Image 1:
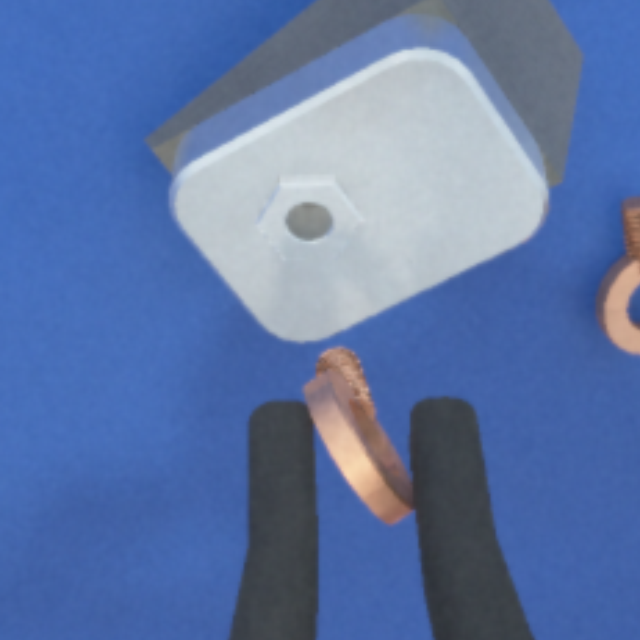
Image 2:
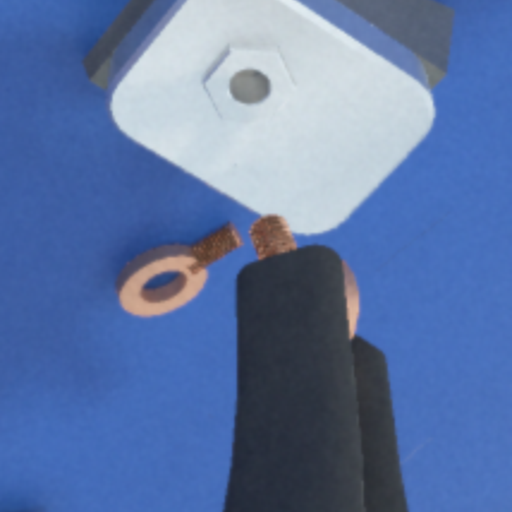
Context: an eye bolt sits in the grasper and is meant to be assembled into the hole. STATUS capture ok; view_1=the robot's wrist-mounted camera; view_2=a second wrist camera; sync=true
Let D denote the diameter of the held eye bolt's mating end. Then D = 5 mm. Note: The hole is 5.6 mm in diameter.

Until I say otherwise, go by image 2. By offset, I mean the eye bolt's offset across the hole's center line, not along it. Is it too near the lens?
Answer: No

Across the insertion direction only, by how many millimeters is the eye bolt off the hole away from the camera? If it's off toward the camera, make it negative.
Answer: +3 mm

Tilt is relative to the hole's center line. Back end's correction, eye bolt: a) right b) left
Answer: b

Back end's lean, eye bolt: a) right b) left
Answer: a

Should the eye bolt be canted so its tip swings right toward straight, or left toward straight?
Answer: Right

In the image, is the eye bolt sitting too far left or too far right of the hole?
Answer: Right

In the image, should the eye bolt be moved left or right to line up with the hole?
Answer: Left
